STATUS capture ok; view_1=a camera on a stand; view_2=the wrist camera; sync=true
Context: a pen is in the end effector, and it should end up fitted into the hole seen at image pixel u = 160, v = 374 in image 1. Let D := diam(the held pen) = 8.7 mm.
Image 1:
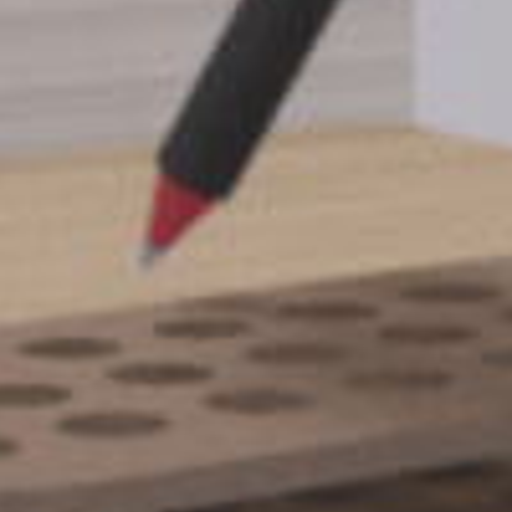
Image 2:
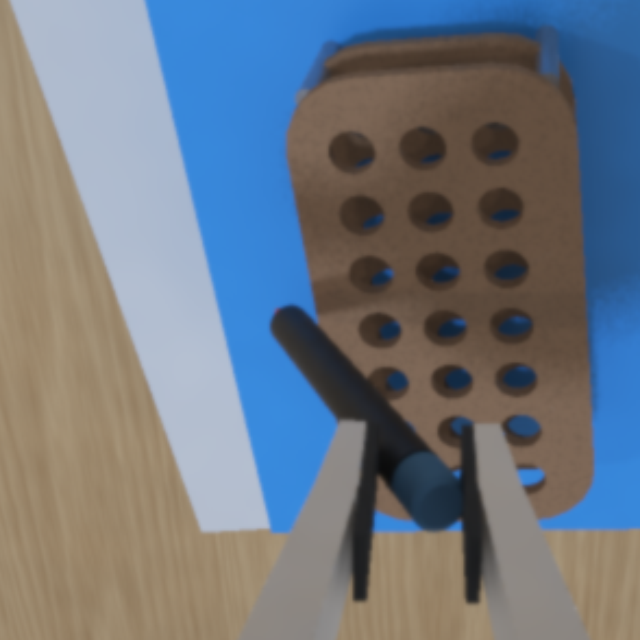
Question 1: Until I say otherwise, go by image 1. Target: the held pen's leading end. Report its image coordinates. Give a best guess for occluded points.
(144, 266)
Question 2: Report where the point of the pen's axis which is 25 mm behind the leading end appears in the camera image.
(256, 60)
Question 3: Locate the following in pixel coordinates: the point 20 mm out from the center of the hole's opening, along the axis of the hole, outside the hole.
(158, 150)
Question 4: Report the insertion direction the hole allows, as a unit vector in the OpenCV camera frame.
[0.03, 0.96, 0.28]
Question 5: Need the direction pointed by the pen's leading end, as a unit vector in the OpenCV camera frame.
[-0.41, 0.74, 0.53]
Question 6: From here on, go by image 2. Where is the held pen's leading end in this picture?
(277, 309)
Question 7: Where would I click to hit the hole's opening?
(451, 381)
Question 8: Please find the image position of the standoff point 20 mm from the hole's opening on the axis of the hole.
(444, 440)
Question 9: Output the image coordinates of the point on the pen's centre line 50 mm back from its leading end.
(343, 388)
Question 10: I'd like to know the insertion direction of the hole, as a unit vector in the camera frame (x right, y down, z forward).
[0.09, -0.46, 0.89]
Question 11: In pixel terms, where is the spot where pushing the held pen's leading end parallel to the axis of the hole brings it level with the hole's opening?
(279, 304)
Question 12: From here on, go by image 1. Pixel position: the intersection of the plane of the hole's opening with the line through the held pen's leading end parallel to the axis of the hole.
(144, 287)
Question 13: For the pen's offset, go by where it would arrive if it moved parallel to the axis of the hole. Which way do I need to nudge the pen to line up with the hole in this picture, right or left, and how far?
Right, 1.4 mm
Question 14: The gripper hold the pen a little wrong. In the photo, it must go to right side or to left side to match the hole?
Right side
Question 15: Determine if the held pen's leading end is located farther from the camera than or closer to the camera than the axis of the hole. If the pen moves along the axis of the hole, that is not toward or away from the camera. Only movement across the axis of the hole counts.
farther
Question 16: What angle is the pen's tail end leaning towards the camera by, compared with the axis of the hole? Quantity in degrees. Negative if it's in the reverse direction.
18
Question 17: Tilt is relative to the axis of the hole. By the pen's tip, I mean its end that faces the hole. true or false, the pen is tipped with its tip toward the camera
false
